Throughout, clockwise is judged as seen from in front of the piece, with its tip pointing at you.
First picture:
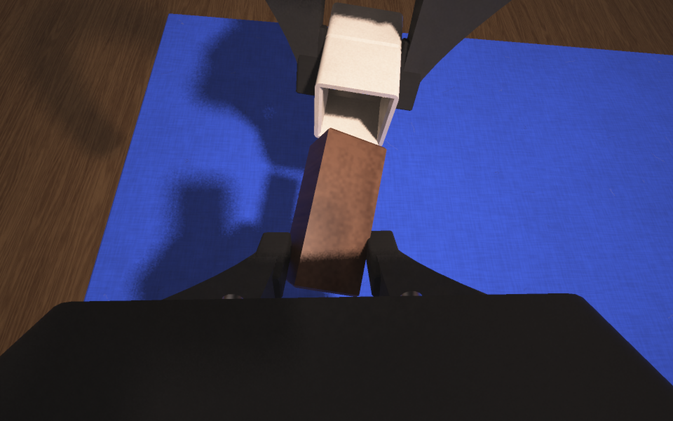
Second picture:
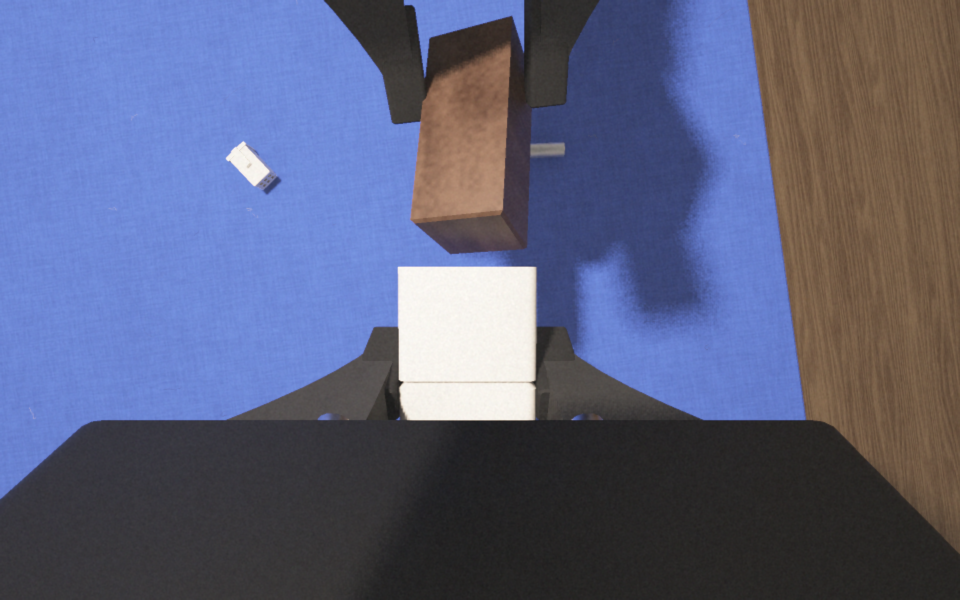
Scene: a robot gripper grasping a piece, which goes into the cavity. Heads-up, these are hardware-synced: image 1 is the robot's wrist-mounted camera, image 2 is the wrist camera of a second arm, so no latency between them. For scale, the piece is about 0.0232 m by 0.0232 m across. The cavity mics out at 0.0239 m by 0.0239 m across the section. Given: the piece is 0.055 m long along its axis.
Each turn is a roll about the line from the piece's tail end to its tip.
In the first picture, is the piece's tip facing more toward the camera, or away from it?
Away

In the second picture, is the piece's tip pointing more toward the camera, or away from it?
Toward

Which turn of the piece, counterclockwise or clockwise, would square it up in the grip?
Clockwise
